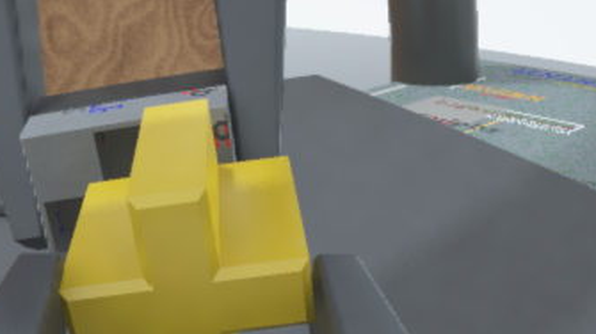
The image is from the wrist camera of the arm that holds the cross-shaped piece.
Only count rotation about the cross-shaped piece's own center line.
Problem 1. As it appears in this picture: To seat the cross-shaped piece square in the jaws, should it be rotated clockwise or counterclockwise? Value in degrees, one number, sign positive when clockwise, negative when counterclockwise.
9
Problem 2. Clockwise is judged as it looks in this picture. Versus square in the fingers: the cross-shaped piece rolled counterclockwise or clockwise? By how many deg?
Counterclockwise, 9 deg
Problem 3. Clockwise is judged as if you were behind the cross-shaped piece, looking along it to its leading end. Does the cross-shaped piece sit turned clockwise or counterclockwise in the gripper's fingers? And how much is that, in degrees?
Counterclockwise, 9 deg
